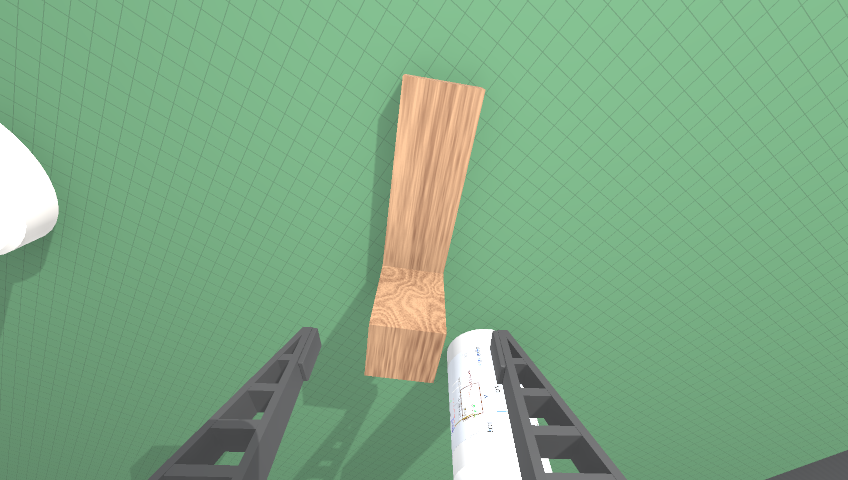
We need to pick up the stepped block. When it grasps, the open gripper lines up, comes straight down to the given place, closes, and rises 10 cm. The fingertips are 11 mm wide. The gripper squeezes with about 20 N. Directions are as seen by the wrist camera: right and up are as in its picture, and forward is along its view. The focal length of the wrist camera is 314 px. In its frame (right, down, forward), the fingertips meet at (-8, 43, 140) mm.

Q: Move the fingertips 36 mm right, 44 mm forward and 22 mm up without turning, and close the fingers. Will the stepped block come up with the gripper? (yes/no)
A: no
